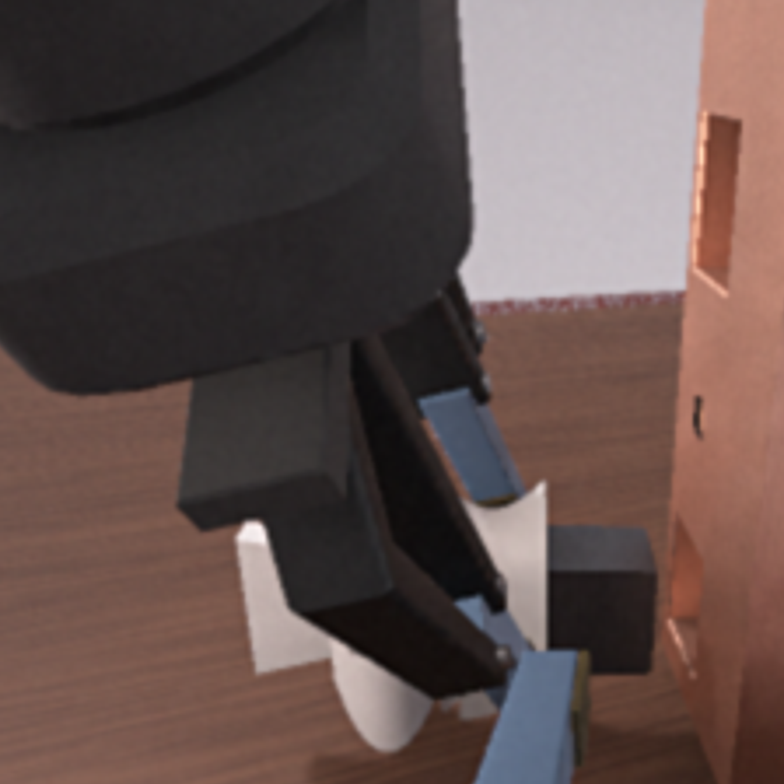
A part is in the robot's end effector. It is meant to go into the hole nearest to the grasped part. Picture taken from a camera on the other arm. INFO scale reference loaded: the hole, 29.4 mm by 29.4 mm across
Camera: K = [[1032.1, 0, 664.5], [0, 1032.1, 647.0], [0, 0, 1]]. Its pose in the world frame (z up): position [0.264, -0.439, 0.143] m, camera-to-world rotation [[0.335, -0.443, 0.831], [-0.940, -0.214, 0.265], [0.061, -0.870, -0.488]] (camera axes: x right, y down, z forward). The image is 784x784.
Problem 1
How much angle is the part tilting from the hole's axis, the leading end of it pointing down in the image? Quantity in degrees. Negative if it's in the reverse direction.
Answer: +2.0
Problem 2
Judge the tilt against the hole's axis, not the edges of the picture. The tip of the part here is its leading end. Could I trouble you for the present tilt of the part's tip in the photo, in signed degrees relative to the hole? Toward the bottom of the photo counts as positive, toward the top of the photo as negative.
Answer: +2.0°
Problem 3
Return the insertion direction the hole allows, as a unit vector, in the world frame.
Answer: [0.51, -0.86, 0.00]
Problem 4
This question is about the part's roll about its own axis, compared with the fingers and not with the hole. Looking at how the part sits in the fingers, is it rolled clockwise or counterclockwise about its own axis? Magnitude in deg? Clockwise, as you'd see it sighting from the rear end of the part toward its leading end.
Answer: 30.2° counterclockwise
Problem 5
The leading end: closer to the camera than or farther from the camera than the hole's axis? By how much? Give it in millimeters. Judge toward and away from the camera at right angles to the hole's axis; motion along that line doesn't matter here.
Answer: Unclear from this view: probably between 15.0 mm closer and 1.0 mm farther. I'd look again from closer, or from another side.
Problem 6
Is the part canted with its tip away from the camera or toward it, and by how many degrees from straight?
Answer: Tip toward the camera, 3.9°
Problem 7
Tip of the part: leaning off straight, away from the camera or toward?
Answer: Toward
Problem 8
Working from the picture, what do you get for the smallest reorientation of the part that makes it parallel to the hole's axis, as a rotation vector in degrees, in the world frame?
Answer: [0, 0, 4]
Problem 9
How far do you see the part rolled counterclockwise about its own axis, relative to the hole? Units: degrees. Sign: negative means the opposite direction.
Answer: +0.9
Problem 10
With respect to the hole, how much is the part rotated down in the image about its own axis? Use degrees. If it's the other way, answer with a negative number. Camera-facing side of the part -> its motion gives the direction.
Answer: -0.9
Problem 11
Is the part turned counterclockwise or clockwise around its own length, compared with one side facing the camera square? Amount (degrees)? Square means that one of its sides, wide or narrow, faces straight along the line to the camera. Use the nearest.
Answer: 25.9° clockwise
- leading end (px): [649, 599]
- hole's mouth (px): [684, 593]
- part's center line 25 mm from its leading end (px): [540, 599]
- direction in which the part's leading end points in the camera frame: [0.99, -0.01, 0.14]
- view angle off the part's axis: 83.1°
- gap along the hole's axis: 9.3 mm
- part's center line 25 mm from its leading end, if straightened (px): [541, 602]
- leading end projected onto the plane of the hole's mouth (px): [688, 597]
